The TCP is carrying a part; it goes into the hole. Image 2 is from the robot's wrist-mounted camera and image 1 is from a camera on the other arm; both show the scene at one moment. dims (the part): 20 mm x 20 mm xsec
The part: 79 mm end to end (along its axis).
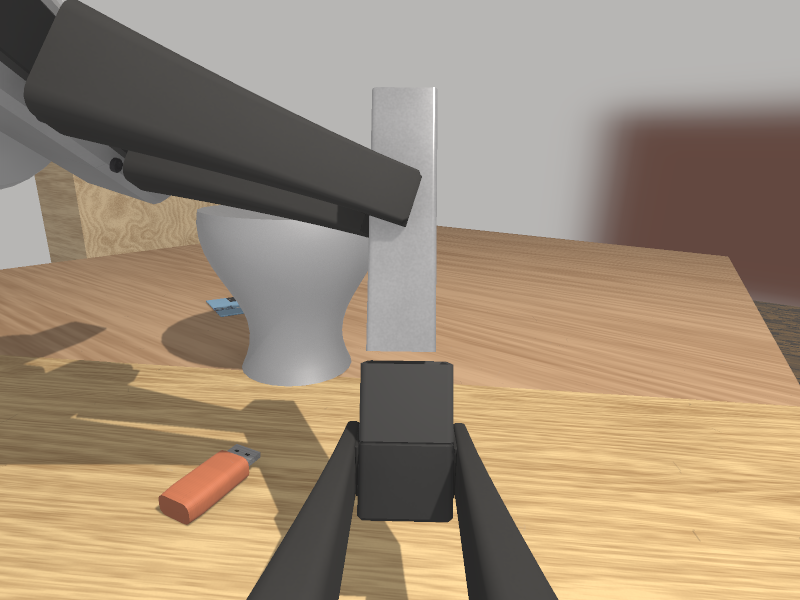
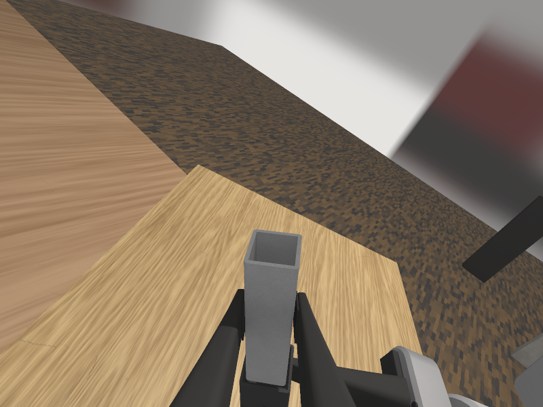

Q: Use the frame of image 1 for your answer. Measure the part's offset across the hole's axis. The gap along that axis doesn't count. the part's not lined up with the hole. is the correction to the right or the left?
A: to the right
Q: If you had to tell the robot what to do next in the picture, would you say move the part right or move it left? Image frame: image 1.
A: I'd say move it right.
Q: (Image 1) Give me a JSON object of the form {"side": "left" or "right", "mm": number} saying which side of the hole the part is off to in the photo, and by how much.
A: {"side": "left", "mm": 1.8}
